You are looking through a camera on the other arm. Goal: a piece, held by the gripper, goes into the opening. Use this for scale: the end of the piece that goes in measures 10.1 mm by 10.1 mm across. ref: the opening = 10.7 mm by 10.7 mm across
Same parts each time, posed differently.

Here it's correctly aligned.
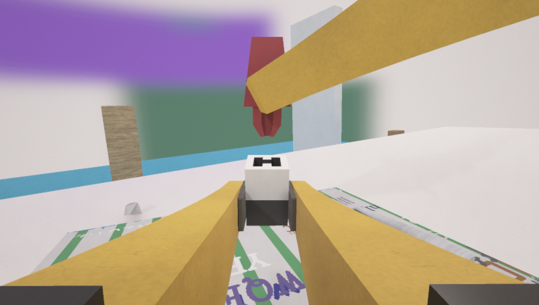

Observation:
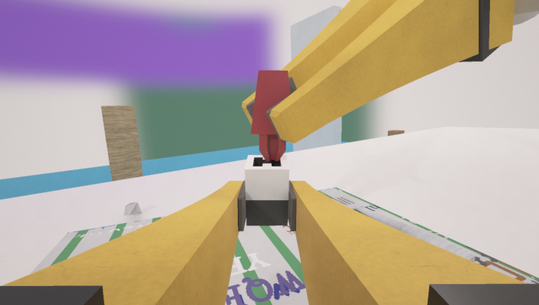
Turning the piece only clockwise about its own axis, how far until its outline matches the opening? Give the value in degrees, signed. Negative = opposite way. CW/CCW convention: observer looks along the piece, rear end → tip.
0

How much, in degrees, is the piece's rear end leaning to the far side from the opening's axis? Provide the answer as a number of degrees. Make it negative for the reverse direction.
0

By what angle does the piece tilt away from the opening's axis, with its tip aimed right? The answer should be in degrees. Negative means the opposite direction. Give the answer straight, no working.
0

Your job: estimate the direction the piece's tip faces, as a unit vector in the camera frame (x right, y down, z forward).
[0.00, 0.95, 0.31]

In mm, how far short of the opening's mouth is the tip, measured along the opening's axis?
0.3 mm

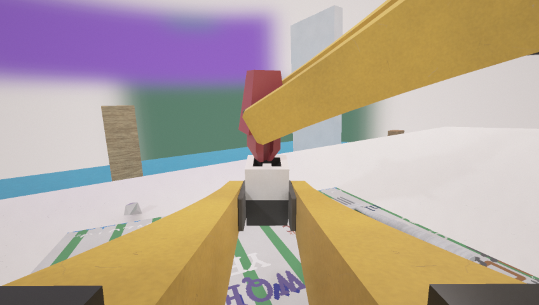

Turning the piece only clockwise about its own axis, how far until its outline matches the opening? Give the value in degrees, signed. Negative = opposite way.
24

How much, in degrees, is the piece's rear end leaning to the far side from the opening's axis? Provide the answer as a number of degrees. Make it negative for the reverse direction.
2

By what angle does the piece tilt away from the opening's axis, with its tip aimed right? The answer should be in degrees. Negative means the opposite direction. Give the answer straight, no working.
0

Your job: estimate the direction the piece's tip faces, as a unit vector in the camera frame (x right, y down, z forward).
[-0.01, 0.96, 0.27]

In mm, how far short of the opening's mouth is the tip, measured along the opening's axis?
0.3 mm

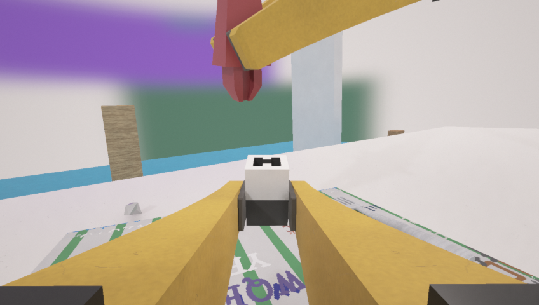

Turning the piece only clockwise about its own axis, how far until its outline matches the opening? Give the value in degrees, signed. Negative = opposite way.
30

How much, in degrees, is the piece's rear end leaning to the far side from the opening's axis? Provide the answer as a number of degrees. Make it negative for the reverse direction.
-4

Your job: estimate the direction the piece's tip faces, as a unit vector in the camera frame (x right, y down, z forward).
[-0.01, 0.93, 0.37]

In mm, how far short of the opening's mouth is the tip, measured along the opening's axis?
24.0 mm

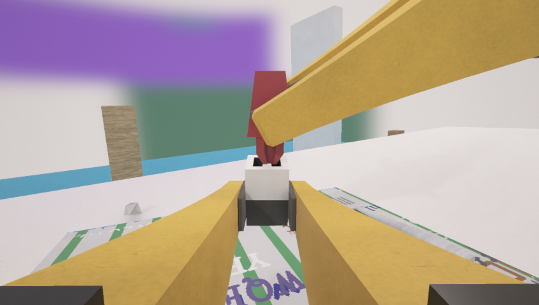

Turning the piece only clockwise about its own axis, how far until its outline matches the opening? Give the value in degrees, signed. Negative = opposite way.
1

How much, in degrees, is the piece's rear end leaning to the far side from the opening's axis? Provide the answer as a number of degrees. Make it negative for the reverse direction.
0

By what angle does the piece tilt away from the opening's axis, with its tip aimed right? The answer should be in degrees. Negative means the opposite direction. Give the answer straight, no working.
0

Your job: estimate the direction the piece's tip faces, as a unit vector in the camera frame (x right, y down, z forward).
[-0.01, 0.95, 0.31]

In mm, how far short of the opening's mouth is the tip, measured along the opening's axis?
0.2 mm

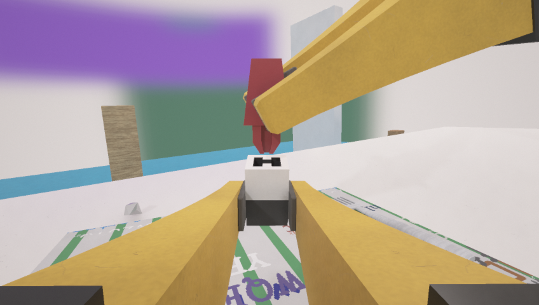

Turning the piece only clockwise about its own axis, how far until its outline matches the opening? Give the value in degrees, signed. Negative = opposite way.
0

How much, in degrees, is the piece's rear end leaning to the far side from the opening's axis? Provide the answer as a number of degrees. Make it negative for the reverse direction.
0

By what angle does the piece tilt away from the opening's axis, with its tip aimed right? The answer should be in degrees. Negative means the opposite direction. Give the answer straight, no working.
0

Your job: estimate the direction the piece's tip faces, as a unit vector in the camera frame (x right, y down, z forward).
[0.00, 0.95, 0.31]

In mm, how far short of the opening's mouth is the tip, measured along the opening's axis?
4.0 mm
